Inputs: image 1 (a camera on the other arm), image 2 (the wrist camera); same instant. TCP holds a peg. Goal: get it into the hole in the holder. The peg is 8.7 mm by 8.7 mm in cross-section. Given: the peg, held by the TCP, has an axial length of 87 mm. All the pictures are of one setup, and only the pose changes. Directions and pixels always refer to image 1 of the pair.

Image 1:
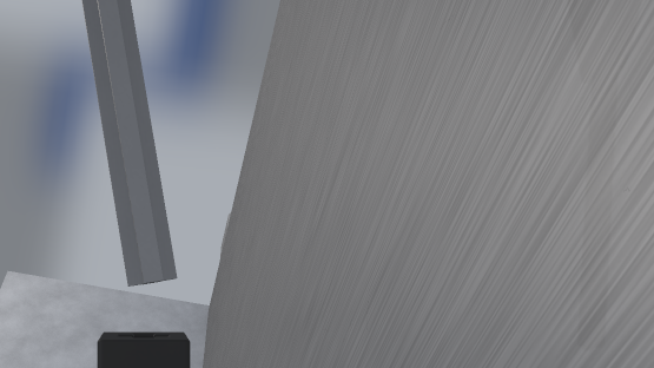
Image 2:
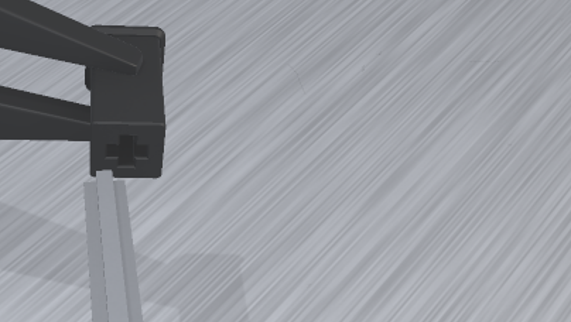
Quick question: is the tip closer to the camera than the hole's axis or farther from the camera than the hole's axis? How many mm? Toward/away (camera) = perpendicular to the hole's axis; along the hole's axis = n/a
closer, 4.9 mm
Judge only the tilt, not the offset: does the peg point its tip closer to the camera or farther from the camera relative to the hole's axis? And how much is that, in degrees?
closer, 2.9 degrees
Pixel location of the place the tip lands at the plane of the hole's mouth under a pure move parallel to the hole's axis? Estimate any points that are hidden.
(152, 338)
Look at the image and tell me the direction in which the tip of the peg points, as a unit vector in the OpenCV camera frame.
[0.16, 0.98, -0.08]
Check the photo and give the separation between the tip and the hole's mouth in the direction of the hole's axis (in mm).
9.9 mm

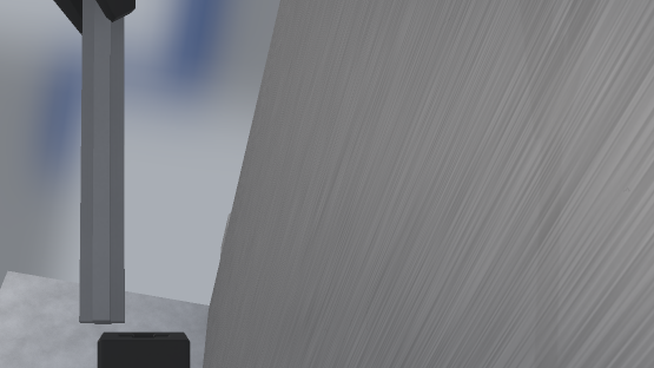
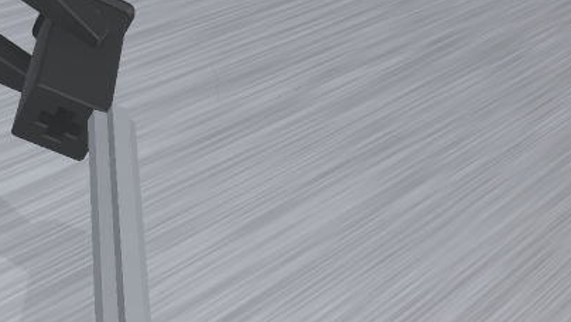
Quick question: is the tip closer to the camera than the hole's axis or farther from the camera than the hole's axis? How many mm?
farther, 8.4 mm
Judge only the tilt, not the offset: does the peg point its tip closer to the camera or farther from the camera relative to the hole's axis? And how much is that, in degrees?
closer, 10.0 degrees
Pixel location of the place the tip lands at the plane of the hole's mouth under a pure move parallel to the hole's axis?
(102, 331)
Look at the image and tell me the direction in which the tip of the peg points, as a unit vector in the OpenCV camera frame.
[0.01, 0.98, -0.21]
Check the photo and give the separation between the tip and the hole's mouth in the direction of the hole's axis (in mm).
1.8 mm
